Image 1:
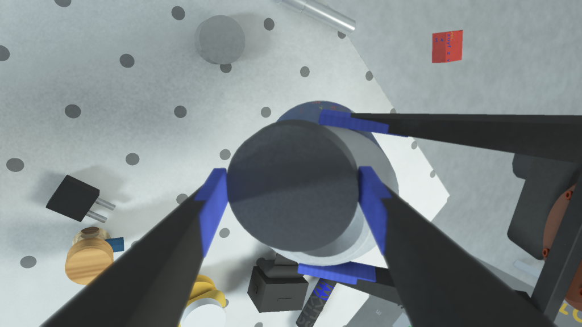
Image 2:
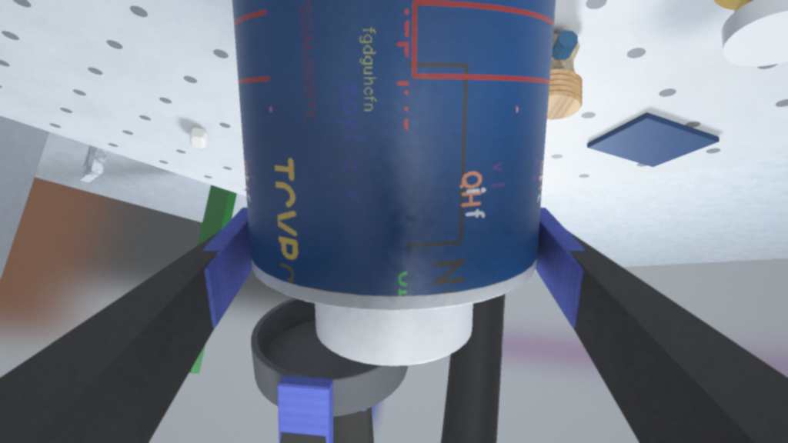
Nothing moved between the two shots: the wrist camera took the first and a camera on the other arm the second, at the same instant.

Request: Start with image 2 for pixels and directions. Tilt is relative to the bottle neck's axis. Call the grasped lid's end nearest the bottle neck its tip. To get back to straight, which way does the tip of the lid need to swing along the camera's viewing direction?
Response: Away from the camera

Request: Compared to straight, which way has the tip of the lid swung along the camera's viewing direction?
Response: Toward the camera

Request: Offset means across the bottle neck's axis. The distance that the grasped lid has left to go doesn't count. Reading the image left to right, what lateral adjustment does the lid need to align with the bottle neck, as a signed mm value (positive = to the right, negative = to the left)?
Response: +19.6 mm

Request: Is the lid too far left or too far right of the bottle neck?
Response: left

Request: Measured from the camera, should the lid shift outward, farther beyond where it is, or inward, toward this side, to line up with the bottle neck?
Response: Inward

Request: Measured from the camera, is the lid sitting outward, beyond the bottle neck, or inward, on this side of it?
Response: Outward
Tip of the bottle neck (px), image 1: (321, 221)
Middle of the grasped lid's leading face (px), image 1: (296, 180)
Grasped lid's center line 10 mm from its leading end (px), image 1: (291, 189)
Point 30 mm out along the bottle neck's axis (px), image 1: (323, 259)
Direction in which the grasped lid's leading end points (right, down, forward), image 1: [0.20, -0.29, 0.94]
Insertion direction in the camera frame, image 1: [0.06, -0.32, 0.95]
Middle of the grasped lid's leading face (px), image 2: (331, 328)
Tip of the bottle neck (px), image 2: (394, 326)
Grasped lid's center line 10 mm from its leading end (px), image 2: (332, 353)
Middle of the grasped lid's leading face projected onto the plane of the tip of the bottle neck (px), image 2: (330, 308)
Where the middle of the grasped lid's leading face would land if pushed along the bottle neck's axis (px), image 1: (296, 174)

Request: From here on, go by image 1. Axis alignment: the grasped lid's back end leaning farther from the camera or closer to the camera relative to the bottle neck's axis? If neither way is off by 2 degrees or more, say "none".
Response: none

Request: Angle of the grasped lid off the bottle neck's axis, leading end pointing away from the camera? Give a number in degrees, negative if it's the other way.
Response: +1.2
